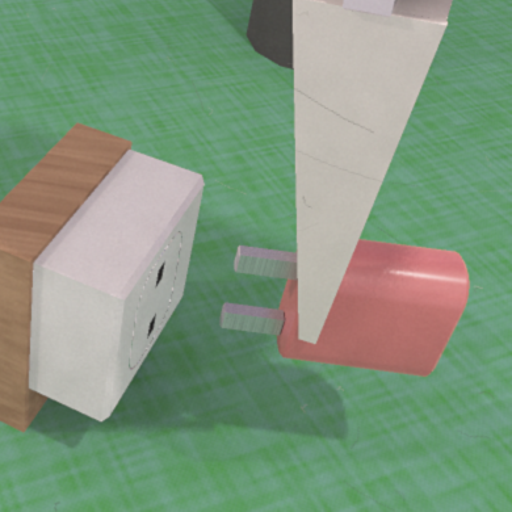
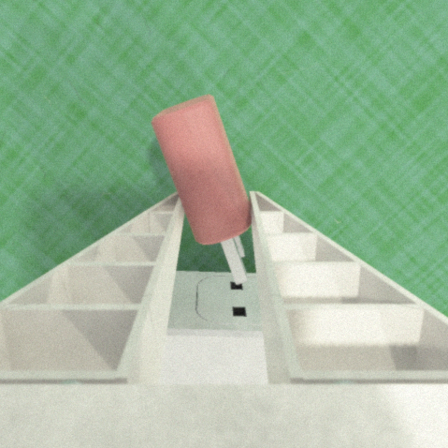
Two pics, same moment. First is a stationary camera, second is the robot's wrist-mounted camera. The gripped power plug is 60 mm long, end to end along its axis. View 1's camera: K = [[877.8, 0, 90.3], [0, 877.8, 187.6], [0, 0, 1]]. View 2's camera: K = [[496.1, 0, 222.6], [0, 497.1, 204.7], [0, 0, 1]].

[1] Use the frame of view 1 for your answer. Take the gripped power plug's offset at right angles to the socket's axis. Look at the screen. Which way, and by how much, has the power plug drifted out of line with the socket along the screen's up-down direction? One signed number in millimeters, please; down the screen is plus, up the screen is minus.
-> -11 mm

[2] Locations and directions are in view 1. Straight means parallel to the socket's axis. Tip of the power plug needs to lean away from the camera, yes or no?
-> Yes

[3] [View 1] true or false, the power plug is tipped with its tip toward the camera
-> true

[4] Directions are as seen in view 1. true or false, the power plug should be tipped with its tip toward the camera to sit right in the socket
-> false

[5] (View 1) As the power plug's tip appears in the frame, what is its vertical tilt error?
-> Tip tilted down

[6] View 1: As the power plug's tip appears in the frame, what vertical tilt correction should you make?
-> Tip tilted up

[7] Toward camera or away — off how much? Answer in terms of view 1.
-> 10 mm toward the camera.

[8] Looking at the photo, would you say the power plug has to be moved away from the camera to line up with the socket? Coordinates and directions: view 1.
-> Yes

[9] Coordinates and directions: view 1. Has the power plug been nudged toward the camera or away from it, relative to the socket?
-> Toward it
